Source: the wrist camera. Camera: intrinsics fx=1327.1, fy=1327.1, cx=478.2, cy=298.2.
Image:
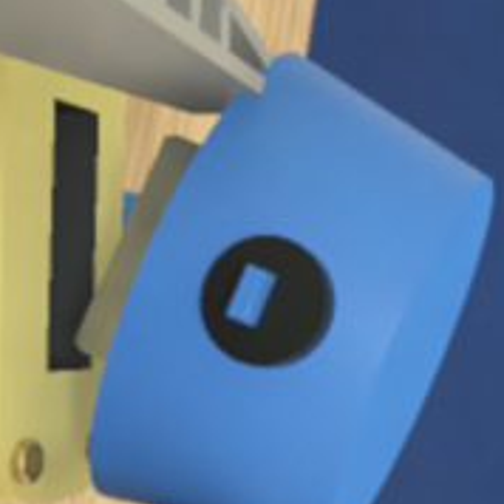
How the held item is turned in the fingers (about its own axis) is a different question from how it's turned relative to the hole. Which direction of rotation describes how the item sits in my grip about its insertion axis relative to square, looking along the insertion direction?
Clockwise
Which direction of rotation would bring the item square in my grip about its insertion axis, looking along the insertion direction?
Counterclockwise
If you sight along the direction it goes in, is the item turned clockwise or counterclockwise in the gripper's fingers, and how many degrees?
Clockwise, 6 degrees
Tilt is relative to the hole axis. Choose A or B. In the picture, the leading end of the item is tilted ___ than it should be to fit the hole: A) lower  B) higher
B
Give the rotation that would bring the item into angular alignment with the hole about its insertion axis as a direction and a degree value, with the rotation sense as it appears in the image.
anticlockwise 6 deg
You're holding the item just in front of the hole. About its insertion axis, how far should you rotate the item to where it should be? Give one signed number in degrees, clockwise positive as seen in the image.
-6°
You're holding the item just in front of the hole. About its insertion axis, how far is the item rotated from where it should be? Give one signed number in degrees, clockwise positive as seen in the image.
+6°
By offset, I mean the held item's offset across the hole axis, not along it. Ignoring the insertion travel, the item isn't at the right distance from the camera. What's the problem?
It's too far from the camera.
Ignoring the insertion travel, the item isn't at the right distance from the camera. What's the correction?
Bring it closer to the camera.
